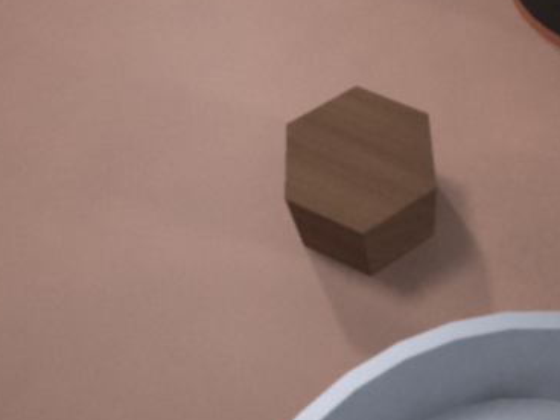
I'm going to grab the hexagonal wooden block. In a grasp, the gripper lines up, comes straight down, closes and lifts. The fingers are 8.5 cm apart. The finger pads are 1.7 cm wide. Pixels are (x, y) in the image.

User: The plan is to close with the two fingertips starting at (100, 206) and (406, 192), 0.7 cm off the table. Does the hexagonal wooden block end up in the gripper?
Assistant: No
